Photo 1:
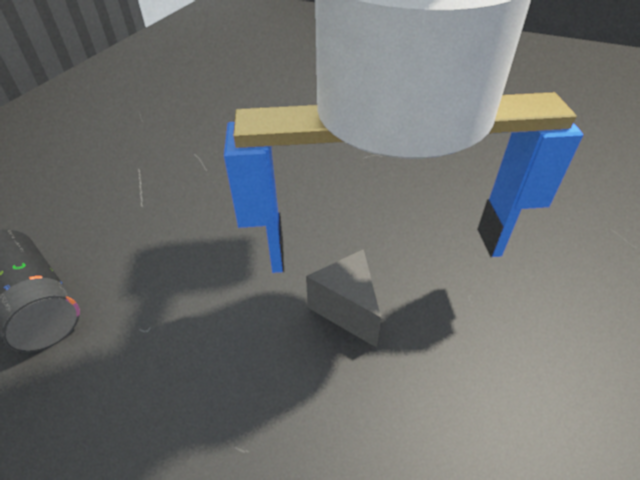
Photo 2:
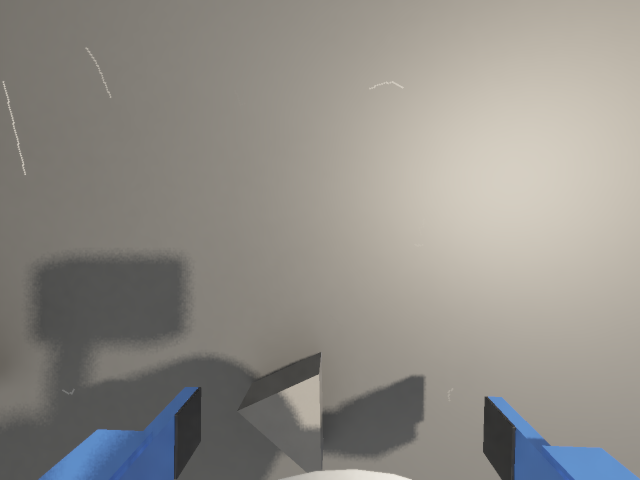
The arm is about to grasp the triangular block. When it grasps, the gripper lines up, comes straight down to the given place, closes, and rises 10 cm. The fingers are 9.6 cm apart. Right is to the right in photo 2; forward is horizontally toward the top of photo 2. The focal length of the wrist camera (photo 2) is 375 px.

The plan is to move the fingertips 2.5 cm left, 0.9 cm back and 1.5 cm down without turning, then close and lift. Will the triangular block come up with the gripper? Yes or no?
Yes

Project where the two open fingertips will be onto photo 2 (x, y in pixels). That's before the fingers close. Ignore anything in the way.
(151, 416) and (401, 425)

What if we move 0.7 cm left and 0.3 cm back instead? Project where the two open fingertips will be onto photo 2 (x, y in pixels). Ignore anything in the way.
(182, 422) and (463, 432)

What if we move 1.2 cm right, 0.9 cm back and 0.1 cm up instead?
(234, 442) and (520, 452)

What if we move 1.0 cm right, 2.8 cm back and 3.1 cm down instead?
(249, 443) and (476, 452)
